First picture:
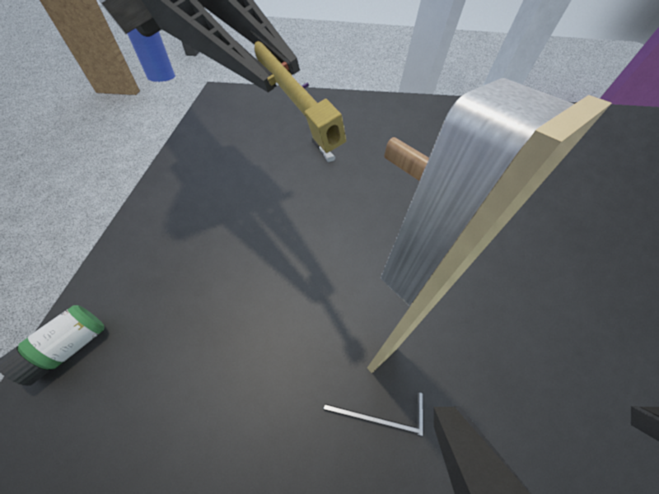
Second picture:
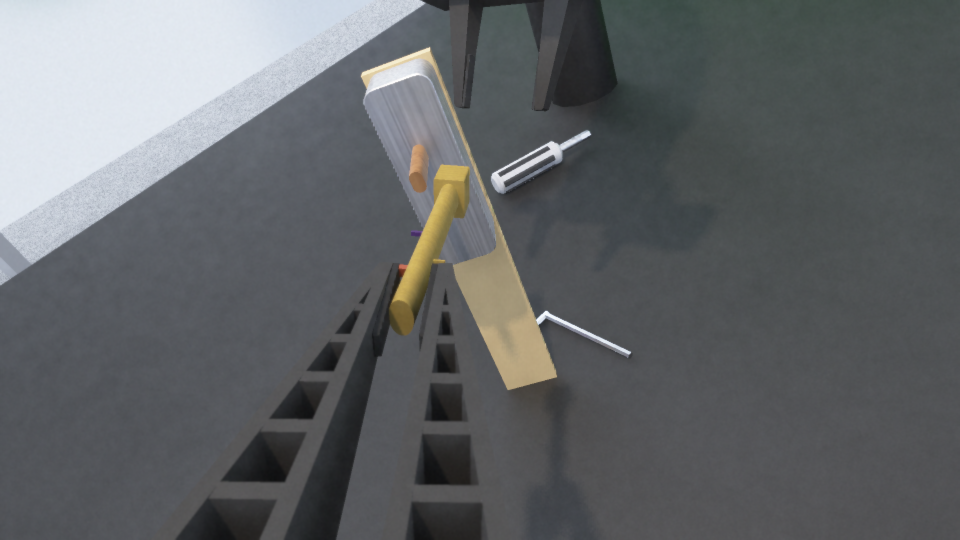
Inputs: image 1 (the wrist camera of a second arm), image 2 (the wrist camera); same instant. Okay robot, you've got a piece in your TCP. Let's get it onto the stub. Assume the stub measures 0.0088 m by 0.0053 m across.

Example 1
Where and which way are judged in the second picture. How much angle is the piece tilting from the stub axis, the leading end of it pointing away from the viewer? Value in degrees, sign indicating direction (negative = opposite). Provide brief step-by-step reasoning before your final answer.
Leading end at (455, 183)
50 mm back along its center line: (423, 263)
If it were straight, that would be at (455, 268)
The difference has a component of 1.6 px toward the viewer
At about 2.95 px/mm, that's 1.6 / 2.95 = 0.5 mm
Its tail end leans asin(0.5 / 50) = 1° that way, so its leading end points away from the viewer
Answer: 1
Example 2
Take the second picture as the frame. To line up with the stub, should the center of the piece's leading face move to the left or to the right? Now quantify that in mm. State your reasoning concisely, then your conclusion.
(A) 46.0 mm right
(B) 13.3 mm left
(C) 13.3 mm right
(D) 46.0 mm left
Leading end at (455, 183), stub at (417, 182)
Gap along the axis ≈ 16.2 mm
Pushed straight on, it lands at (455, 162)
Its miss has a component of 36.2 px to the right
Scale that way ≈ 2.72 px/mm
Offset = 36.2 / 2.72 = 13.3 mm
Answer: B
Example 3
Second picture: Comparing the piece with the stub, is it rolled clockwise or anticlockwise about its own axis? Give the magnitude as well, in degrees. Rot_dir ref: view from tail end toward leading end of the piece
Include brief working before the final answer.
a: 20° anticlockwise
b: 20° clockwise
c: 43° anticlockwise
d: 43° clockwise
Across its leading end, its midline runs from (440, 182) to (469, 184)
Matched to the stub, that would run from (441, 187) to (469, 180)
So it's rolled about 20° clockwise
Answer: b
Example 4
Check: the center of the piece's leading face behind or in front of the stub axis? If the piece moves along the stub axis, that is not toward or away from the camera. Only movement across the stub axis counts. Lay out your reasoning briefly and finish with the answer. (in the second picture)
The second picture: leading end at (455, 183), stub at (417, 182)
The first picture: leading end at (333, 135), stub at (389, 148)
Let g be the gap along the axis, d the offset away from the second picture's camera, and s the offset to the right in the second picture
s ≈ 13.3 mm
In the second picture it looks -1.0 mm out along the axis: 0.47 g + 0.88 d - 0.05 s = -1.0
In the first picture it looks 21.2 mm out along the axis: 0.87 g - 0.42 d + 0.25 s = 21.2
Solving: g = 16.2 mm, d = -9.0 mm
Answer: In front
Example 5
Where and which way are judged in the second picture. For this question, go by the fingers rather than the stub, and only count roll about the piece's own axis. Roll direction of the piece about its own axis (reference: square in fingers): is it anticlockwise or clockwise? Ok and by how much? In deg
0°
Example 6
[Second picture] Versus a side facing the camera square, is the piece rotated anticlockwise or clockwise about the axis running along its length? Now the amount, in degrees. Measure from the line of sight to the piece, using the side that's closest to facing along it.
20° anticlockwise
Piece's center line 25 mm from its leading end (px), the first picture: (304, 102)
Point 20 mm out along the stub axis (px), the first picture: (355, 126)
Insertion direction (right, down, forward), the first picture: [0.63, 0.63, -0.44]
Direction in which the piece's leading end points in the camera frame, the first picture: [0.49, 0.75, -0.44]
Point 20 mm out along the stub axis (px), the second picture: (415, 209)
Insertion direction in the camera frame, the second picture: [-0.04, -0.58, 0.81]
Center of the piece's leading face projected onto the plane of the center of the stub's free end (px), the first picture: (362, 155)
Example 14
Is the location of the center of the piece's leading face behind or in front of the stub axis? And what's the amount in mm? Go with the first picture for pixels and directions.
14.2 mm in front
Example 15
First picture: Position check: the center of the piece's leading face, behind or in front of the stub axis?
In front
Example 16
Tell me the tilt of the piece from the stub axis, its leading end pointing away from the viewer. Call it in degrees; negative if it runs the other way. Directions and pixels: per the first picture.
-5
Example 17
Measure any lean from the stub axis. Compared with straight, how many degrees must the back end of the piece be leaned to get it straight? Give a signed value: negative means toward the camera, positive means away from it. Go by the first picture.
-5°
